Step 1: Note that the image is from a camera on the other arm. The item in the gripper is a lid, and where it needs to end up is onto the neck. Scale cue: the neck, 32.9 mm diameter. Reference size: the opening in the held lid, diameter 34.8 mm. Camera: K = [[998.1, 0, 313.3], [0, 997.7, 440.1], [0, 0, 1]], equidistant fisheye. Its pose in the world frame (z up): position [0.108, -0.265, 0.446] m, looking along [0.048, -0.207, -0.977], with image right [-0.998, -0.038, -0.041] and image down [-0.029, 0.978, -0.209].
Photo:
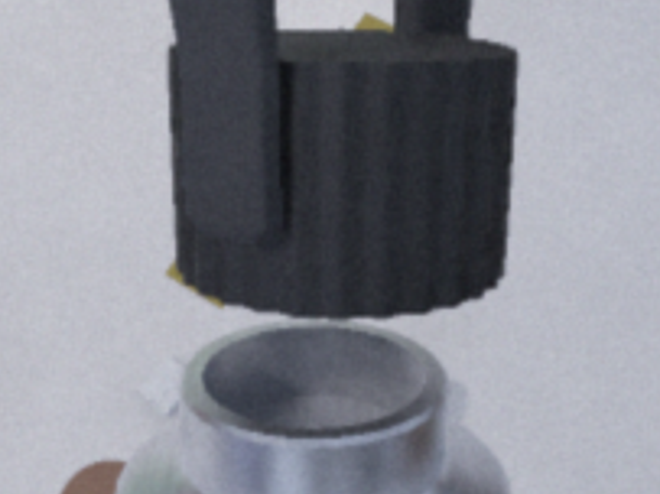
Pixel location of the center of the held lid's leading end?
(340, 260)

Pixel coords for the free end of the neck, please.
(313, 372)

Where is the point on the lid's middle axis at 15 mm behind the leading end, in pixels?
(342, 138)

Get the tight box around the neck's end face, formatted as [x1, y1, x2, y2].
[182, 319, 444, 438]

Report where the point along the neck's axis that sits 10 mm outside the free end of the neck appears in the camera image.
(313, 295)

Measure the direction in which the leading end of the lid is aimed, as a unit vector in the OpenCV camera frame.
[0.00, 0.88, 0.48]

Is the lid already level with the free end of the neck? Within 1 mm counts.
No

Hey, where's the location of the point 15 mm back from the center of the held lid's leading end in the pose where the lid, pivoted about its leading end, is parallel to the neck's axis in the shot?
(342, 139)

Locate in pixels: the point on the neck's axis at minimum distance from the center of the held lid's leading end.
(313, 276)

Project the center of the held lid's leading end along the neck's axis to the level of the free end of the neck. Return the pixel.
(339, 353)

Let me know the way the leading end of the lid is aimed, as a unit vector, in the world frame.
[0.00, 0.76, -0.65]

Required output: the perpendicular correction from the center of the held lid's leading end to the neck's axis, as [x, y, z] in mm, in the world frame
[2.9, 3.7, 3.9]

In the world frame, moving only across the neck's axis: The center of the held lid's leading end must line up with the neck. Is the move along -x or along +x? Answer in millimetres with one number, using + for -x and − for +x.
-2.9

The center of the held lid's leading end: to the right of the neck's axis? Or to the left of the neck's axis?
Right

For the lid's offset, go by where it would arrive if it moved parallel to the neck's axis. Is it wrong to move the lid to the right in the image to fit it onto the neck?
Yes

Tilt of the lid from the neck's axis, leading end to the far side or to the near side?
Near side

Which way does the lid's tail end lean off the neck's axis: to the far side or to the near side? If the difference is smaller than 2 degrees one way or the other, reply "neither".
Far side

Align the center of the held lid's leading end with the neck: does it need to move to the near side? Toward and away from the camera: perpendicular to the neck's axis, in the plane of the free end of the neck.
Yes
